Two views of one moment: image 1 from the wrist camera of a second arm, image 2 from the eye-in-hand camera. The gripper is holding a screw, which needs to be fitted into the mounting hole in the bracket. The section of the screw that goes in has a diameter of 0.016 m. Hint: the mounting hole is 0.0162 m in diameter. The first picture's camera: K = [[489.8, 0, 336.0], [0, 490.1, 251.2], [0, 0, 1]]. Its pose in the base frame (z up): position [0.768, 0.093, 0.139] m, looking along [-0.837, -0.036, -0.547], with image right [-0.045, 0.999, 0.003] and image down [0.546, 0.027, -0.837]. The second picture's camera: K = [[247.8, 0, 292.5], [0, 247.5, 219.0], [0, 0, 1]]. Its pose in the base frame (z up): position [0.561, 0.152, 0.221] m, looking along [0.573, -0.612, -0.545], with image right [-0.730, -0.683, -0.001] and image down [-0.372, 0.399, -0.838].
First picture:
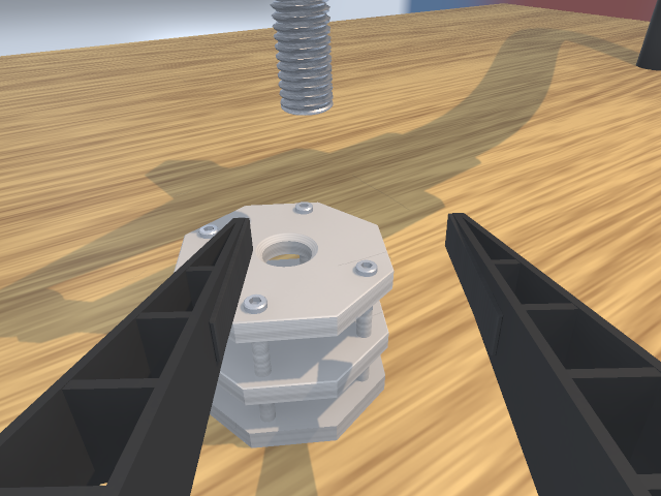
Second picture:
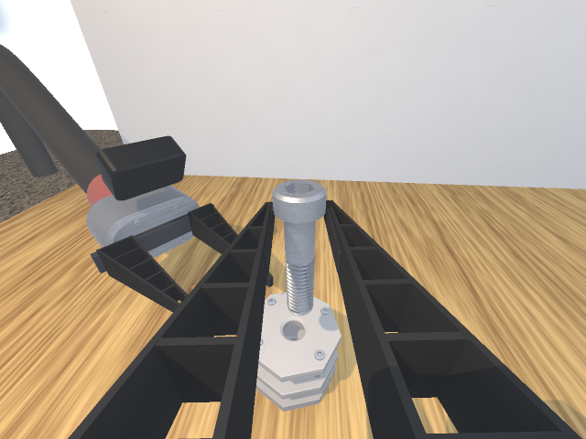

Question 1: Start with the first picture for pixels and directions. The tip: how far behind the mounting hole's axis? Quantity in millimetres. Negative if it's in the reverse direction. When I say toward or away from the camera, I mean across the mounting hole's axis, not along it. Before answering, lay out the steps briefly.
The first picture: tip at (307, 106), mounting hole at (286, 248)
The second picture: tip at (300, 305), mounting hole at (293, 328)
Let g be the gap along the axis, d the offset away from the first picture's camera, and s the offset to the right in the first picture
s ≈ 8.2 mm
In the first picture it looks 41.6 mm out along the axis: 0.84 g + 0.54 d - 0.02 s = 41.6
In the second picture it looks 12.6 mm out along the axis: 0.55 g - 0.48 d - 0.68 s = 12.6
Solving: g = 42.6 mm, d = 11.0 mm
Final answer: +11.0
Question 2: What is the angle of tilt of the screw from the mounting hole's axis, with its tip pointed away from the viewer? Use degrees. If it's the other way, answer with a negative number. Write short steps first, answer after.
If it were straight, the screw would be seen about 73° from end-on
It's seen about 70° from end-on
Its rear end leans 73 - 70 = 3° toward the viewer, so its tip points away from the viewer
Final answer: +3
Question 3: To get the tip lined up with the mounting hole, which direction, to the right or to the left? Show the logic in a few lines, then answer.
Tip at (307, 106), mounting hole at (286, 248)
Gap along the axis ≈ 42.6 mm
Pushed straight in, it lands at (310, 230)
Its miss has a component of 24.8 px to the right
Scale that way ≈ 3.01 px/mm
Offset = 24.8 / 3.01 = 8.2 mm
Final answer: Left
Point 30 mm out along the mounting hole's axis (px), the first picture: (281, 161)
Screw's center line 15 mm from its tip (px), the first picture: (303, 53)
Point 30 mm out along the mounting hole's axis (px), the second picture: (293, 301)
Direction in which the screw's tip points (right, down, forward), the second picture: [0.02, 0.87, 0.49]
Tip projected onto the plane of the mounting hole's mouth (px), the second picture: (299, 345)
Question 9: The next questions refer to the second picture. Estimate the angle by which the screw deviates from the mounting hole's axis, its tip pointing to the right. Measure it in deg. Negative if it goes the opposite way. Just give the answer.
+1
